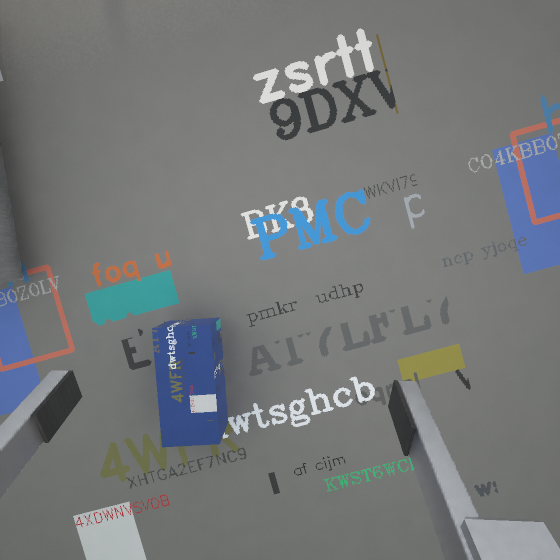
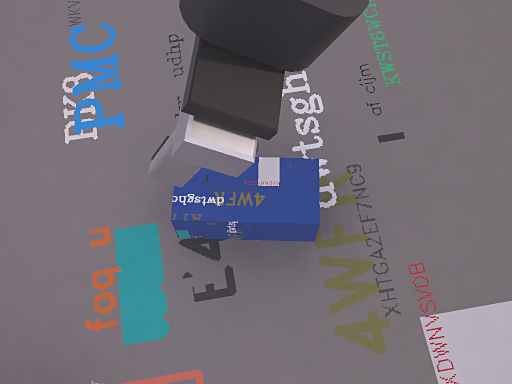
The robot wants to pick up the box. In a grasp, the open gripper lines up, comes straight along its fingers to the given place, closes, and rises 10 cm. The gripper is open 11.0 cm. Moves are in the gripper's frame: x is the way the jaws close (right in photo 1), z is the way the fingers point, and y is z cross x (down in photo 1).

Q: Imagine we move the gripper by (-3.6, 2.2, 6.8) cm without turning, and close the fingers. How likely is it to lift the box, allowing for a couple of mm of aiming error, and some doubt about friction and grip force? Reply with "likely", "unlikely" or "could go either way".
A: likely

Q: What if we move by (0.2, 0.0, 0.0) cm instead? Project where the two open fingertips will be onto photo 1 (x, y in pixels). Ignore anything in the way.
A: (84, 383) and (396, 393)

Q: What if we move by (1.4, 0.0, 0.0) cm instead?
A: (117, 384) and (431, 394)

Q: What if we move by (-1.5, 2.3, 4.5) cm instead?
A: (112, 351) and (328, 357)
